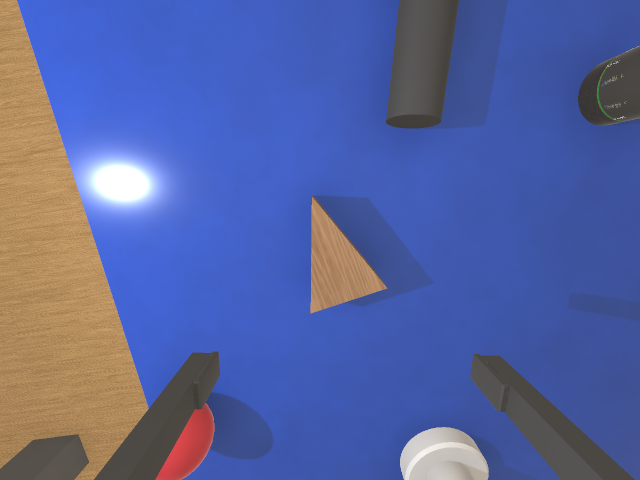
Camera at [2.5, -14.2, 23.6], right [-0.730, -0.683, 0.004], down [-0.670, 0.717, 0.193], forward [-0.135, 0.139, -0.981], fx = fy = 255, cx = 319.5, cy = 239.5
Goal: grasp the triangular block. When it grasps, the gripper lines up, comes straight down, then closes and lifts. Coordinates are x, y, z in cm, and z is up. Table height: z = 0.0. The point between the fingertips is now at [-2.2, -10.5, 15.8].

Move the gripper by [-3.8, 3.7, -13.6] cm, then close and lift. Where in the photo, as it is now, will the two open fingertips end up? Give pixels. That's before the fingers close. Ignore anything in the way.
[284, 314] and [379, 315]

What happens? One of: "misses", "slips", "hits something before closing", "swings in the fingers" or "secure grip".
misses

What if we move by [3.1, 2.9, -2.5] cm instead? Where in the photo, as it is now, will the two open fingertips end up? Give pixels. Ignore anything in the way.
[145, 325] and [342, 327]

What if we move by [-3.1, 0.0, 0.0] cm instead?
[286, 414] and [526, 416]
